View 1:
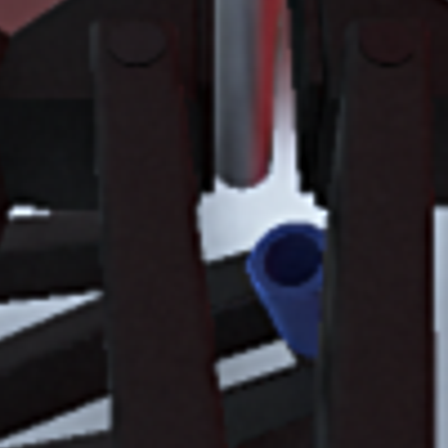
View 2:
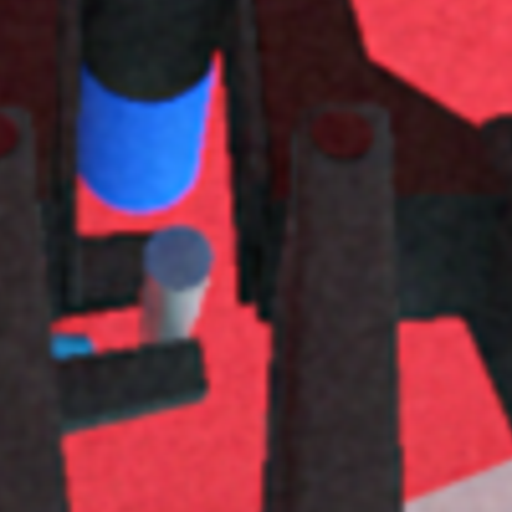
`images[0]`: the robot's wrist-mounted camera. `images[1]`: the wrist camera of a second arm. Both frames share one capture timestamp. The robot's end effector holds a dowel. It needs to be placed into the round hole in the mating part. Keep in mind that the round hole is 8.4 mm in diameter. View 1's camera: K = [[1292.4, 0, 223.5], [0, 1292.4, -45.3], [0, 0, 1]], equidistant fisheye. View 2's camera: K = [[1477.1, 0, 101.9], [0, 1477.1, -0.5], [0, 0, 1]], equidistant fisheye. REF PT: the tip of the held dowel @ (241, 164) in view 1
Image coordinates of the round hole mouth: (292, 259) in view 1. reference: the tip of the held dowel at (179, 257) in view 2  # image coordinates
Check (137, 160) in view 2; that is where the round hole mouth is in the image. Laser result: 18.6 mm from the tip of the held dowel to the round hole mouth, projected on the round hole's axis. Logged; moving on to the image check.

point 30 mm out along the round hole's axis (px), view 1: (244, 151)
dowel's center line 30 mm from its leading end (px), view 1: (246, 10)
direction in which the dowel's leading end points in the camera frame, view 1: [-0.01, 0.70, 0.72]
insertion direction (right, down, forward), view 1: [0.23, 0.63, 0.74]
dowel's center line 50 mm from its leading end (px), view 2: (165, 324)
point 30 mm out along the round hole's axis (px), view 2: (126, 282)
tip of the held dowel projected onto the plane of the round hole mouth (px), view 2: (192, 178)
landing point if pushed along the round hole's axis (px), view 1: (271, 229)
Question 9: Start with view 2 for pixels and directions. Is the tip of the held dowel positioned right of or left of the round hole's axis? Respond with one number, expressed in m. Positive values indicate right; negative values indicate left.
0.0059
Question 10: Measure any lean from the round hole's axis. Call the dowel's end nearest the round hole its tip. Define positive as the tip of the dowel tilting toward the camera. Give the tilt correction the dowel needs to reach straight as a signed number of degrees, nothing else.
-15
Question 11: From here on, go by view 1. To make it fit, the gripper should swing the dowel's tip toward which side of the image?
Right
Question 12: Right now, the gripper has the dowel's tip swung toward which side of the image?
Left
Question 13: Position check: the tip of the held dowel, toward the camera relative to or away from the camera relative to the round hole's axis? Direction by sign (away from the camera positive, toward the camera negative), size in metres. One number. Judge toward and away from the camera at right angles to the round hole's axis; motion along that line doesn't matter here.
0.0059
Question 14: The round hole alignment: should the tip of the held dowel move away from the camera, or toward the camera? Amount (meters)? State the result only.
toward, 0.0059 m
